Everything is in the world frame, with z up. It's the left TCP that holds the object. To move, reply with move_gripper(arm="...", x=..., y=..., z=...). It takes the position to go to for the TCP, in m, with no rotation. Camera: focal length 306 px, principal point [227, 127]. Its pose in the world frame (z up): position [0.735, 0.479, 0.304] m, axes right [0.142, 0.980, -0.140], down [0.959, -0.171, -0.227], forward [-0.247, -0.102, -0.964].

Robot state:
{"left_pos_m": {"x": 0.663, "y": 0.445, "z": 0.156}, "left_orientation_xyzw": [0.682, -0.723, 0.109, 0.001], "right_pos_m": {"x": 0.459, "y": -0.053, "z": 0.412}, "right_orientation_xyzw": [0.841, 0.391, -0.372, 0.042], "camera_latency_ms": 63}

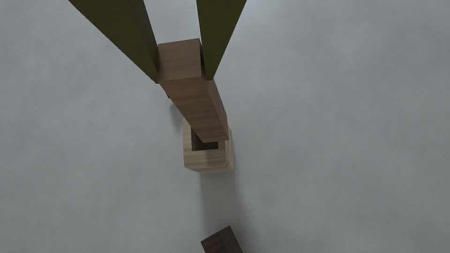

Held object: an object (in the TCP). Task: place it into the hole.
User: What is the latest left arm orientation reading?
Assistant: [0.682, -0.723, 0.109, 0.001]

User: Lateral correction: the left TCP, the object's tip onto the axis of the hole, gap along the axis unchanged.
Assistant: move_gripper(arm="left", x=0.667, y=0.434, z=0.156)
